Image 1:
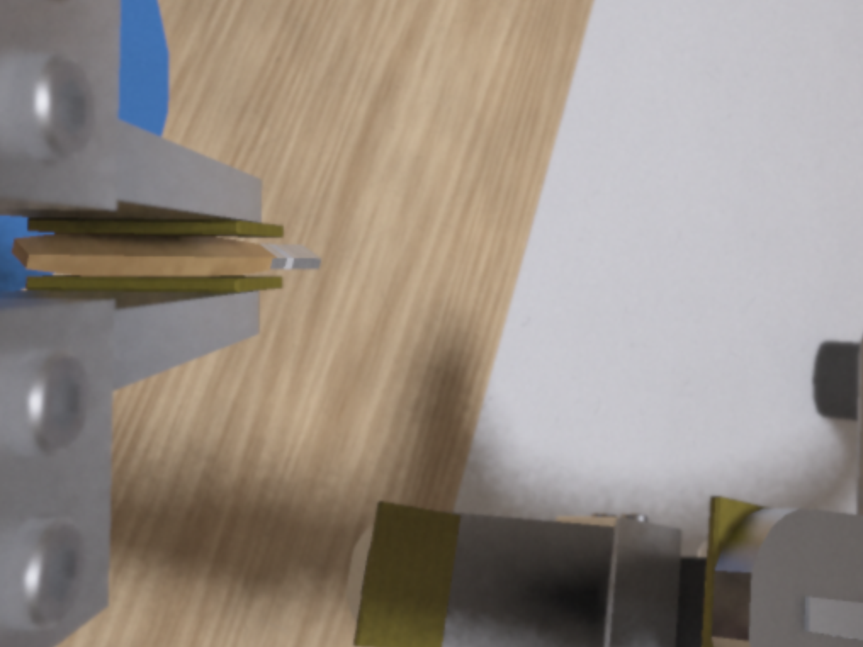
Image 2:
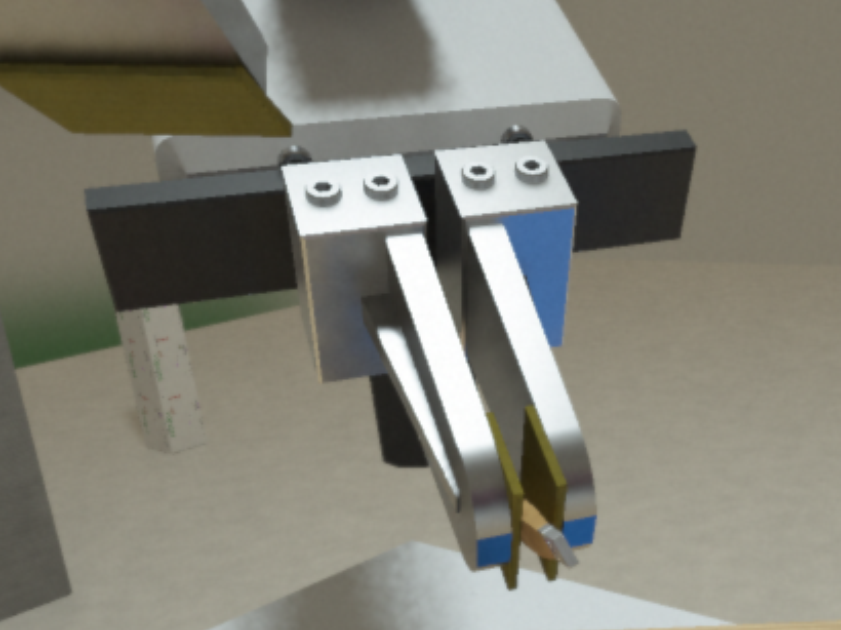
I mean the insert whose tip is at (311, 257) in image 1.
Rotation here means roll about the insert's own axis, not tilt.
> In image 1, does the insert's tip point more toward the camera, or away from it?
Away
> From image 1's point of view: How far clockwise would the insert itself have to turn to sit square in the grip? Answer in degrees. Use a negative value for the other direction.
-22
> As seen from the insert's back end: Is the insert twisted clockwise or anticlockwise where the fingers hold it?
Clockwise
